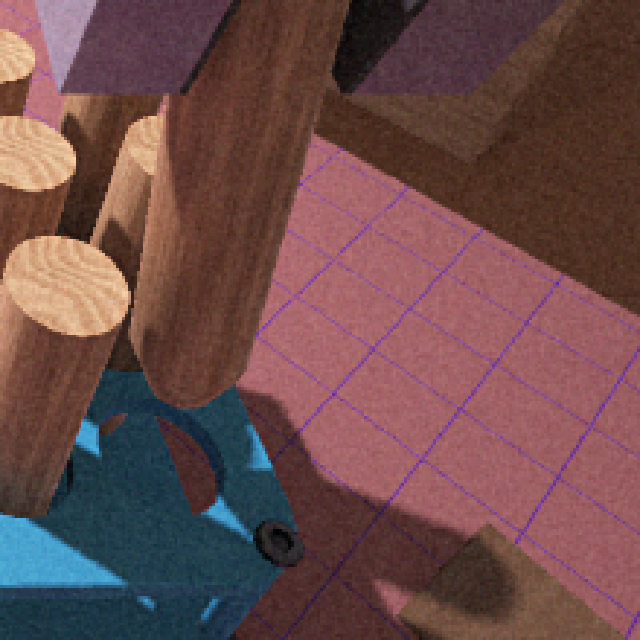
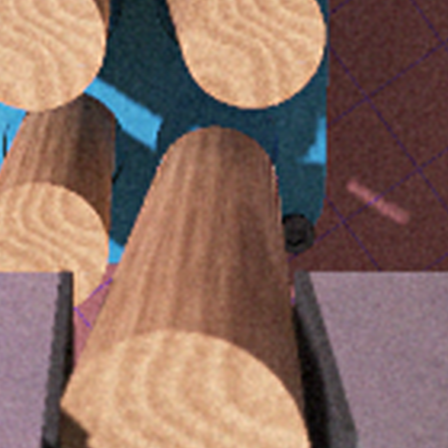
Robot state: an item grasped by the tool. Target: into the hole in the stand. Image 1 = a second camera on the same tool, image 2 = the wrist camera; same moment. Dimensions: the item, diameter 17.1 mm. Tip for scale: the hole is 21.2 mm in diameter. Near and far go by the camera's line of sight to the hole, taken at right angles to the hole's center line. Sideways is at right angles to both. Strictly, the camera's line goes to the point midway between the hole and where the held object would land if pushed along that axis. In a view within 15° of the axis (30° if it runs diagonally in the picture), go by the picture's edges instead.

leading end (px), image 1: [179, 382]
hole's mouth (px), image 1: [160, 453]
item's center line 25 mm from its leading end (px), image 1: [201, 279]
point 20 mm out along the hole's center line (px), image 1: [193, 390]
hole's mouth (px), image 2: [216, 147]
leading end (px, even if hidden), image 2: [218, 170]
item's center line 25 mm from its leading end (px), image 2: [212, 214]
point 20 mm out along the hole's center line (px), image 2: [228, 181]
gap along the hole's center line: 19.7 mm
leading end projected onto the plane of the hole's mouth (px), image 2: [208, 137]
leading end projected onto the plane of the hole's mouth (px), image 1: [148, 444]
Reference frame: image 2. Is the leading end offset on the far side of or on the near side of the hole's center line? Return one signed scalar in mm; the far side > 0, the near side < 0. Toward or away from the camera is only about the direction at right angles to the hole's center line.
-2.0
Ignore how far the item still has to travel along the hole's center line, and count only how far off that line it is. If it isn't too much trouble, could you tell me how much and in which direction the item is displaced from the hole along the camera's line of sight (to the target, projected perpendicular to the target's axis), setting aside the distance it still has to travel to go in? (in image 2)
2.0 mm toward the camera
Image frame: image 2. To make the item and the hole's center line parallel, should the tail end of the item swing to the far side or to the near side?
far side
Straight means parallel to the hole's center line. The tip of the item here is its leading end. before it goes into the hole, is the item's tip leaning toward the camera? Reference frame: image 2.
no
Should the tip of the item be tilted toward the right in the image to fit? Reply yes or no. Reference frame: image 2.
no
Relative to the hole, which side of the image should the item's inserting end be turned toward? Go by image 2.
Left
